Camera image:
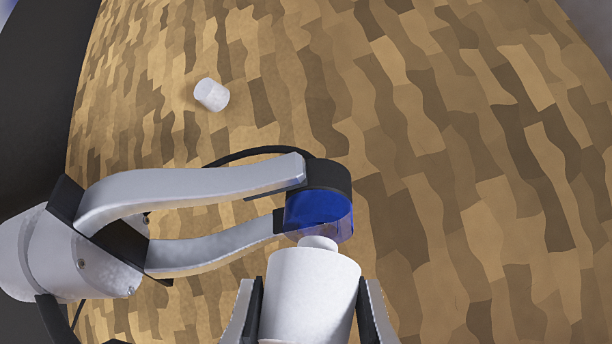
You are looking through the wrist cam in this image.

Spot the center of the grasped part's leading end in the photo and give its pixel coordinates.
(318, 245)
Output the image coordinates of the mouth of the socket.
(317, 231)
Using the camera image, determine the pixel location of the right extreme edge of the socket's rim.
(338, 232)
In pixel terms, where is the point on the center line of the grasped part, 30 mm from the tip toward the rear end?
(302, 339)
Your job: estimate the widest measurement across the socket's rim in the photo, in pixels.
41 px
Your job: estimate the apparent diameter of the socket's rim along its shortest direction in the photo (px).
19 px
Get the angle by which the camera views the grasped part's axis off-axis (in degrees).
62.1 degrees
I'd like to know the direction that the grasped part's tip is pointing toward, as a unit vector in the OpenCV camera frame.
[0.16, -0.74, 0.65]
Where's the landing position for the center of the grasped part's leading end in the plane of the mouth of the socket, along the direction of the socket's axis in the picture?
(318, 222)
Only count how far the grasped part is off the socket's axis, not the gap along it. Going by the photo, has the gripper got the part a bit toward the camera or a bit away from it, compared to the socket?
A bit toward the camera, 6 mm.
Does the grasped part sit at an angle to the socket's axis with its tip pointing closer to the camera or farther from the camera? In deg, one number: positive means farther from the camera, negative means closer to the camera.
3.3
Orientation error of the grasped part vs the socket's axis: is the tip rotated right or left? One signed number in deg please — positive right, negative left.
6.0
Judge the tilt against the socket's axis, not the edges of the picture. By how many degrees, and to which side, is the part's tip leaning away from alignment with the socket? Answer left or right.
6.0 degrees, right
